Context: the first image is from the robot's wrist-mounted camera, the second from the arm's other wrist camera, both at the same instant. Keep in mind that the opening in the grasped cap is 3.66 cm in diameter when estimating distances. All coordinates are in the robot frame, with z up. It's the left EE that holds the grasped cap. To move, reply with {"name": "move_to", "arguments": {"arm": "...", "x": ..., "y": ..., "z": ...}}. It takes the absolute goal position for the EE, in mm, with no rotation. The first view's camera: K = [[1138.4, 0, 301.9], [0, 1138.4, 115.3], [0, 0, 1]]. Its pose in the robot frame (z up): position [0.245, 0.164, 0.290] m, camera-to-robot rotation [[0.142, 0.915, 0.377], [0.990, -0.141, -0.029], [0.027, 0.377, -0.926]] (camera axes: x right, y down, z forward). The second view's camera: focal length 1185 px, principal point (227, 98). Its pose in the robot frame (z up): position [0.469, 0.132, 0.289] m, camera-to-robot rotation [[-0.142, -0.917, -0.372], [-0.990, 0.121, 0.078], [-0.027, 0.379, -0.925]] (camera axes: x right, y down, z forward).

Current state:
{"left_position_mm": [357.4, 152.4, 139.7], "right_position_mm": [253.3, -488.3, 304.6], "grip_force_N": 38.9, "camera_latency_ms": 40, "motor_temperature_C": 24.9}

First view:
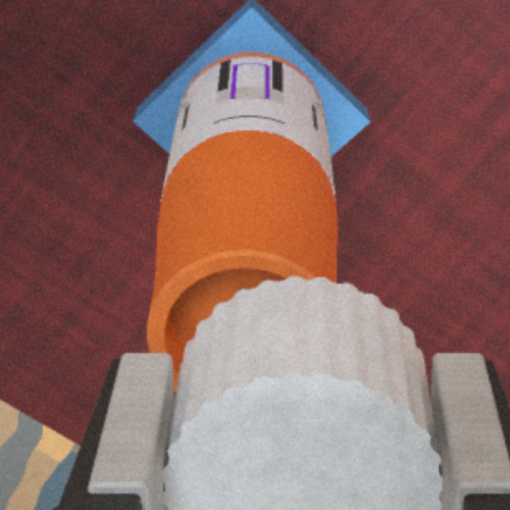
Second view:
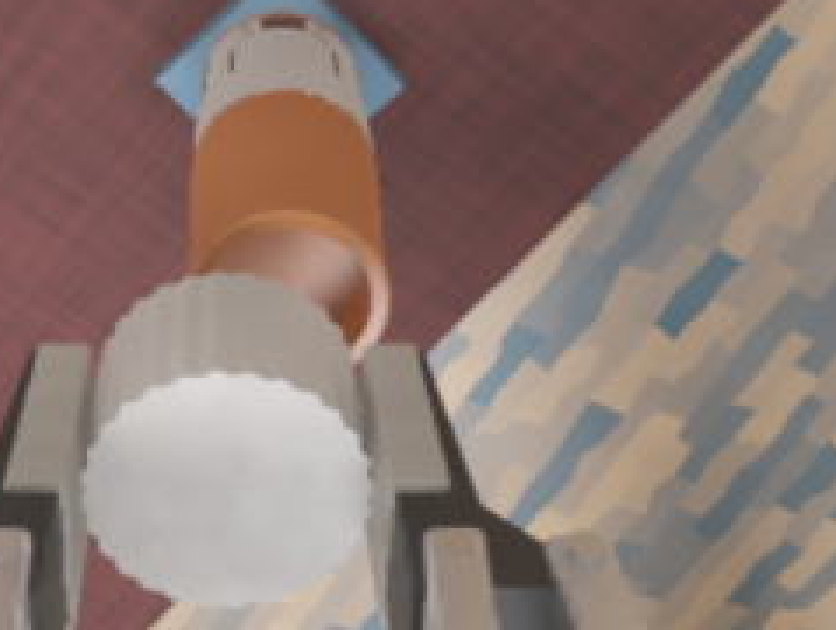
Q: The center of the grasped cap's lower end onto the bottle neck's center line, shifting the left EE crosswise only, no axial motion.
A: {"name": "move_to", "arguments": {"arm": "left", "x": 359.1, "y": 141.9, "z": 139.7}}
